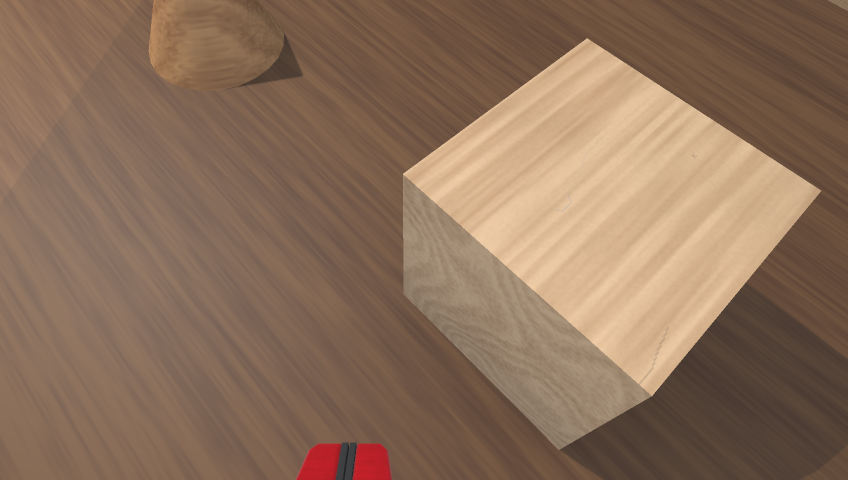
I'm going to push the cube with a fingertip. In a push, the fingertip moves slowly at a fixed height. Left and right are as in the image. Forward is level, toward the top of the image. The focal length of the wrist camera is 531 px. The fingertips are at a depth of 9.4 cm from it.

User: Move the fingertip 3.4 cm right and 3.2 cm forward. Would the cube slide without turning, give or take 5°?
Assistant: Yes.
